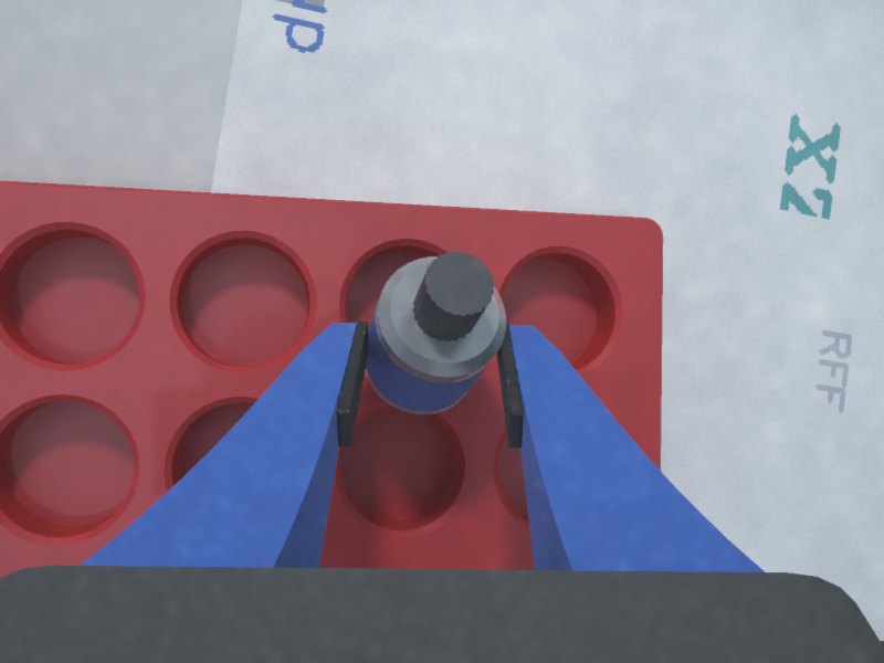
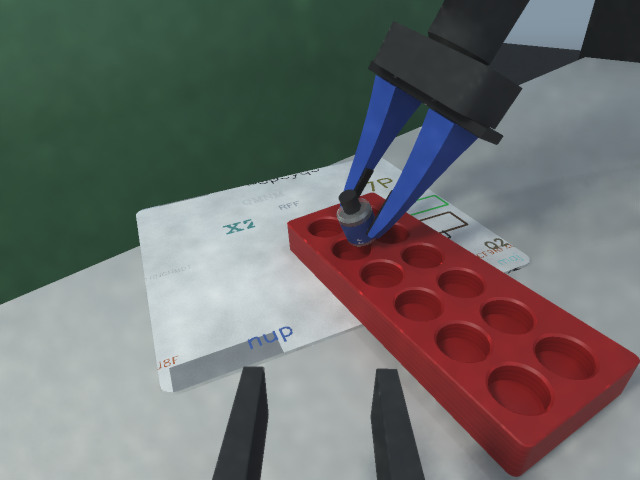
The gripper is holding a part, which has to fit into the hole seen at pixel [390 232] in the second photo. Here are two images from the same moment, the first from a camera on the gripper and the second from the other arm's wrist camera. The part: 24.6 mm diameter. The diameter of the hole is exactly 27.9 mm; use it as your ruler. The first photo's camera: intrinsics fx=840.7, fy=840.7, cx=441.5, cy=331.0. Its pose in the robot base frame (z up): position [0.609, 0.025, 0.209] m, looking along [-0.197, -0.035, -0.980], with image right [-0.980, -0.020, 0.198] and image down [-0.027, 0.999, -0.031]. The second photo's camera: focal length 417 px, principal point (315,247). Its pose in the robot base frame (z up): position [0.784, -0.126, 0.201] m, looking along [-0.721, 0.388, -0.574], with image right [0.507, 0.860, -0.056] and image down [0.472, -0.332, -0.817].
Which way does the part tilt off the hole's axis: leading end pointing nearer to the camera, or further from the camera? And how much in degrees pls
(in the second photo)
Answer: Further, 12°

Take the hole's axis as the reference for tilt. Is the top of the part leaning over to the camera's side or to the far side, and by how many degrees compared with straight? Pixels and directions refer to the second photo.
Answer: To the camera's side, 12 degrees.

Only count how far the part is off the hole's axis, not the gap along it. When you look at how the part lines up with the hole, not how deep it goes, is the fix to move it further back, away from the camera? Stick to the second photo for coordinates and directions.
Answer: Yes

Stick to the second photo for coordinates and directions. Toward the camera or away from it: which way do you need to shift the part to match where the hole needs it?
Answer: Away

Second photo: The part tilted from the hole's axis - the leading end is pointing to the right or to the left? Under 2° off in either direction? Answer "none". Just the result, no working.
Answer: Right

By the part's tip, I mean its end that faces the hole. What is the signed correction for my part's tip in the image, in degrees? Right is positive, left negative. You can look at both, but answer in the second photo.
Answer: -16°
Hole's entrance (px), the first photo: (404,468)
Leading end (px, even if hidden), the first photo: (418,362)
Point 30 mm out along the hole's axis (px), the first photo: (430,489)
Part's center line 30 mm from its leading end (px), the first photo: (448,305)
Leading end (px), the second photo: (363,235)
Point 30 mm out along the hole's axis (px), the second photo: (392,197)
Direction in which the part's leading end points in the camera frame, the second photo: [0.36, 0.66, 0.66]
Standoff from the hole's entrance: 0.5 cm
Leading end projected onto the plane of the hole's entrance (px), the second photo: (363,241)
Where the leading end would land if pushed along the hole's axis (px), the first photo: (414,362)
